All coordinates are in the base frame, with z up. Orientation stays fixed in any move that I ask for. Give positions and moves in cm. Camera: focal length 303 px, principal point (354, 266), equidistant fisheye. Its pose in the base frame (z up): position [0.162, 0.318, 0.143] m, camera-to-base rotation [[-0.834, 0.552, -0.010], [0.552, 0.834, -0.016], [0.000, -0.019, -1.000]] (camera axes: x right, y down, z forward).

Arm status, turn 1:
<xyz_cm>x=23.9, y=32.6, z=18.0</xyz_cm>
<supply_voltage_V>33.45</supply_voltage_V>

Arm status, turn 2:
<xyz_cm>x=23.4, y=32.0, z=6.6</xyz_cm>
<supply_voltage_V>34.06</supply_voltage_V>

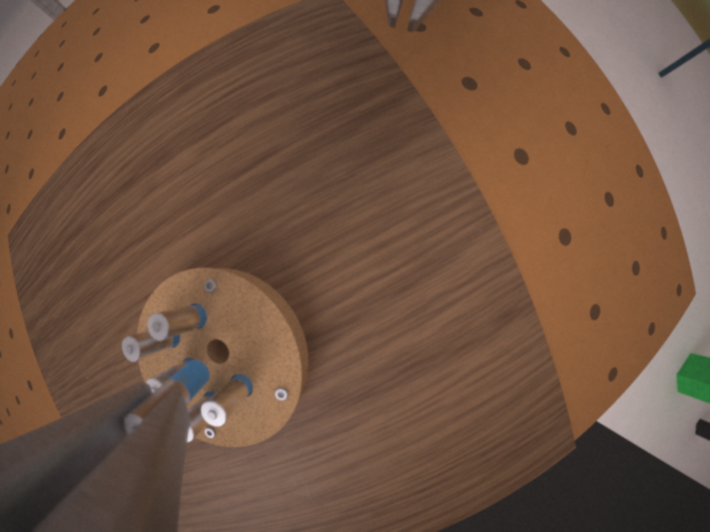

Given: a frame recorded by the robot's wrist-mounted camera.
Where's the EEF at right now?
x=23.4, y=32.0, z=6.6
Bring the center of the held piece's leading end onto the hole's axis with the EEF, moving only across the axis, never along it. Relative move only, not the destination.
x=-0.1, y=-0.3, z=0.0
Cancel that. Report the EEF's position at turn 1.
x=23.9, y=32.6, z=18.0
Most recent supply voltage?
34.06 V
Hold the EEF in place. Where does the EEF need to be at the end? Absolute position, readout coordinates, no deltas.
x=23.4, y=32.0, z=6.6
